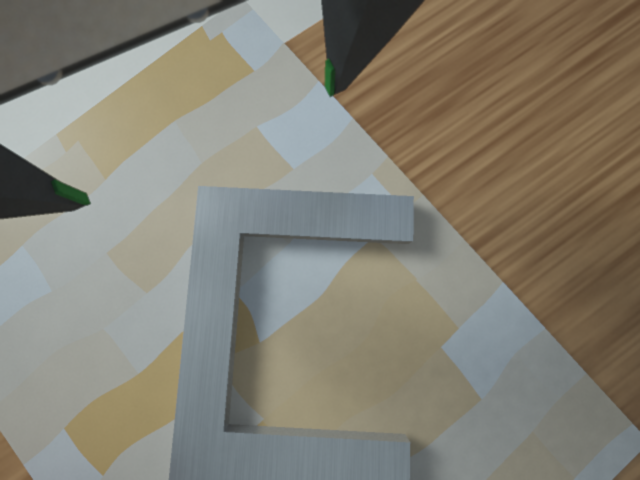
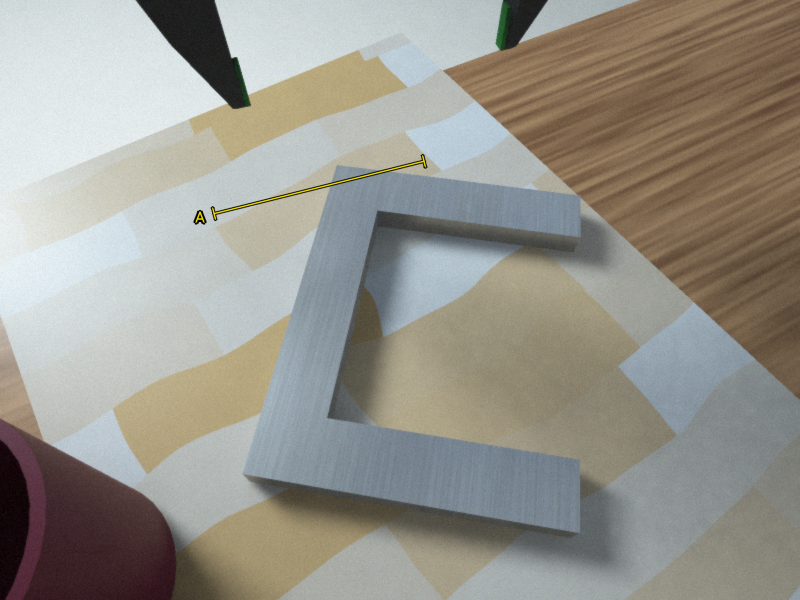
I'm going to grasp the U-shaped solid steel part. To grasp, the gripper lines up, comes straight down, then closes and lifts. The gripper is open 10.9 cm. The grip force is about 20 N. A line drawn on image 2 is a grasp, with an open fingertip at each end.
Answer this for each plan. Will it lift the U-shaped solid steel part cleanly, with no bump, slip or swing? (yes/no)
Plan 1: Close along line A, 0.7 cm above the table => no
